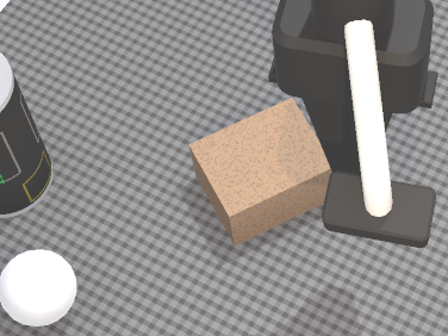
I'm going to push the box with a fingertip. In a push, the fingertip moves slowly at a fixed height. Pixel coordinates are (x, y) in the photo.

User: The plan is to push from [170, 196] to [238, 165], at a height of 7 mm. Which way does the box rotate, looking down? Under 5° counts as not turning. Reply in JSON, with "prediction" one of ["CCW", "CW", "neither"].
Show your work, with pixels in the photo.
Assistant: In the photo, it goes mostly right.
The center of mass is at [263, 171]. Projected to the push's height, it's at [264, 182].
The push's line passes above the center of mass.
Pushing right, above the center of mass, turns it clockwise.
Answer: {"prediction": "CW"}
